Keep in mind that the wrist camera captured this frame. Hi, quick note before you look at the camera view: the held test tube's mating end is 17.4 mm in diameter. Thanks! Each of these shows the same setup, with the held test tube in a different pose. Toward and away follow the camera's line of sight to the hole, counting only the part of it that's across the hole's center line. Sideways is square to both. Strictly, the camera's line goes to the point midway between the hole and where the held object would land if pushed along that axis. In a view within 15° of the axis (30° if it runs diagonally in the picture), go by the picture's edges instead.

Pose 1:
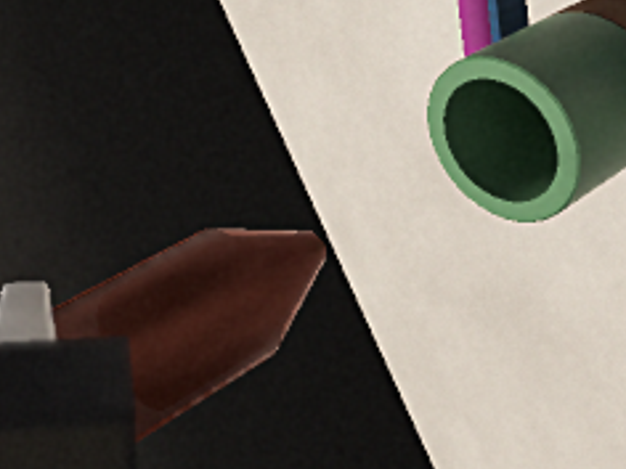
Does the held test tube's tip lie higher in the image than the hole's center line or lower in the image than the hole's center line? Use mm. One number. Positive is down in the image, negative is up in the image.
0.0

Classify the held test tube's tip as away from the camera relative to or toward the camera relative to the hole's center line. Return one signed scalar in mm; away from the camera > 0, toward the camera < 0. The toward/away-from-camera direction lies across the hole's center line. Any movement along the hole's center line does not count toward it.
0.0

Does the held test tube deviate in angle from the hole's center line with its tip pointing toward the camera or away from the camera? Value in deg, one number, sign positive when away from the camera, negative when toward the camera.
0

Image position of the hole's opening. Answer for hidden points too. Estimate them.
(498, 140)

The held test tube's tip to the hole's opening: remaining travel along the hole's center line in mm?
43.3 mm

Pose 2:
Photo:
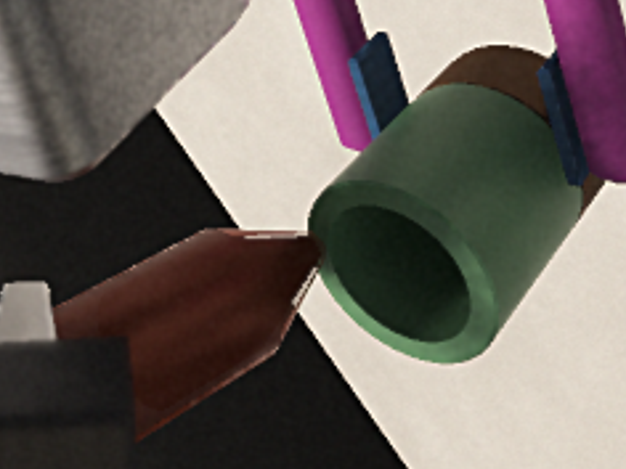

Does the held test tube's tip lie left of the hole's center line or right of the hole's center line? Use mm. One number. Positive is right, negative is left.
-9.9

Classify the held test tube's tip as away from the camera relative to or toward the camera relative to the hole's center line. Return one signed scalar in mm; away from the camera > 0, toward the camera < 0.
6.8

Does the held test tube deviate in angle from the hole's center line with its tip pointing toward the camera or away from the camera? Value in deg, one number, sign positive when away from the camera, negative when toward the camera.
2

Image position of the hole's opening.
(396, 274)

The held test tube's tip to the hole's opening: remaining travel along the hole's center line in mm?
0.6 mm

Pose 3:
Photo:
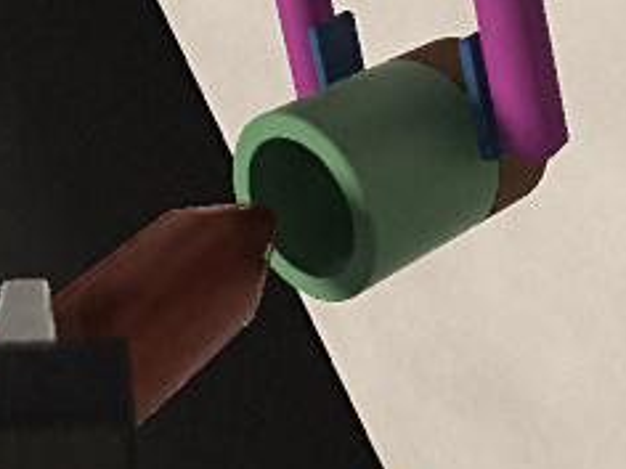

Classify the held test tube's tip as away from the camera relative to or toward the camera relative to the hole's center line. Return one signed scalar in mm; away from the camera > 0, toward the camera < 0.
4.1

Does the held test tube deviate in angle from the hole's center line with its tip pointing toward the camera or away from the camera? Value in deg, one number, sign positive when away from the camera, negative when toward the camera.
8

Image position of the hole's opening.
(298, 207)

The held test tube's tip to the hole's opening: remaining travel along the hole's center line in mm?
2.2 mm

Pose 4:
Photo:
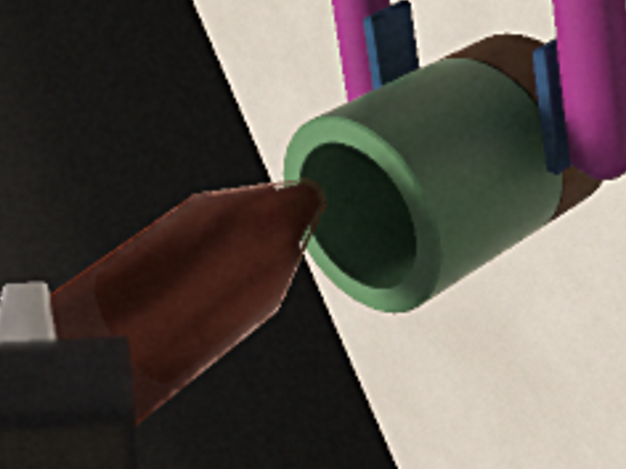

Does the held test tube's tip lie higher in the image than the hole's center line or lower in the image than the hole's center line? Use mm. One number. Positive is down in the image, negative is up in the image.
-5.0

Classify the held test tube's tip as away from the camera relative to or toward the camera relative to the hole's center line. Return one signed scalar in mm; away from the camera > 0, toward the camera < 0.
0.5

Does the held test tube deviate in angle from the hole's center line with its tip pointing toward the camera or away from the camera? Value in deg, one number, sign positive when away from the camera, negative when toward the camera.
-5

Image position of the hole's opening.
(354, 215)

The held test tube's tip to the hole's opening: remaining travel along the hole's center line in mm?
3.8 mm

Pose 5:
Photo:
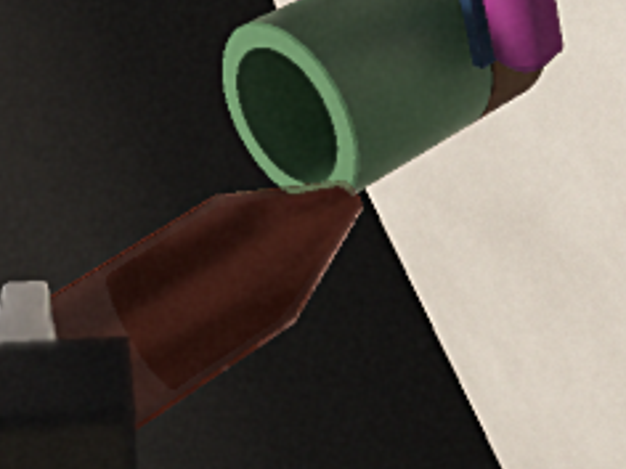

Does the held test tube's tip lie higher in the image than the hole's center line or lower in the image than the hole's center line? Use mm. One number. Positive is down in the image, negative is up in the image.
12.9

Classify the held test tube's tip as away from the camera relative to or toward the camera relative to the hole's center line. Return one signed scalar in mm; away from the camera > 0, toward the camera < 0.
-10.6

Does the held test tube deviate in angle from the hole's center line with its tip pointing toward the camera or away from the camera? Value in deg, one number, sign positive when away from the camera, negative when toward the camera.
-9

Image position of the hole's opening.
(284, 115)

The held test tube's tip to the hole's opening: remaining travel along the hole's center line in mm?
4.3 mm

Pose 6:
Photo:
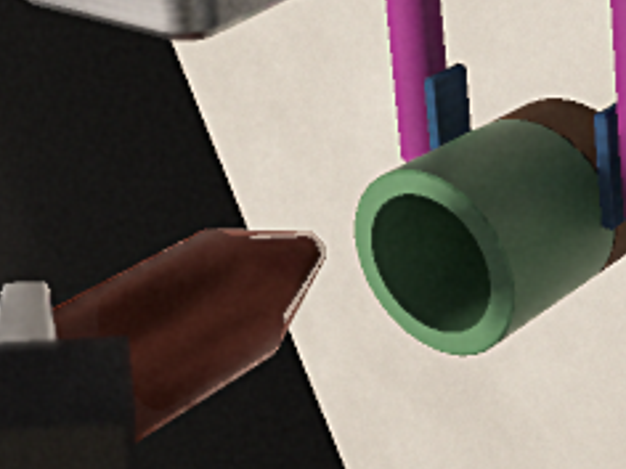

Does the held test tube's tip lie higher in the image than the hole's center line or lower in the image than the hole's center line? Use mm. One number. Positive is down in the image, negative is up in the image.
-9.0

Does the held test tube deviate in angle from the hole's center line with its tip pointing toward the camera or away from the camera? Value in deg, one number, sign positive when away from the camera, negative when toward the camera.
-2

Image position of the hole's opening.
(428, 262)

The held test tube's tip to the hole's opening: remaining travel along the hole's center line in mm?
18.6 mm
